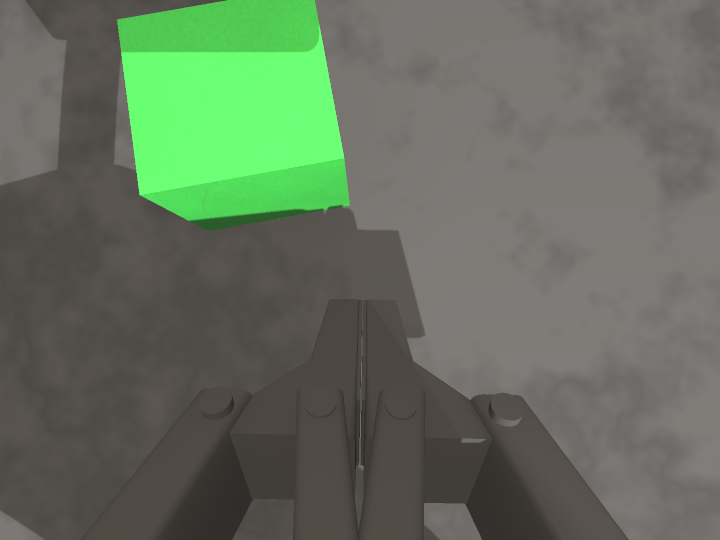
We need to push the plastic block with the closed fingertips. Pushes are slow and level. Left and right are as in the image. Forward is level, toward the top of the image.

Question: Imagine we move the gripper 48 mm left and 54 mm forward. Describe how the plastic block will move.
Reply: It slides, and turns clockwise by about 40° (seen from above).
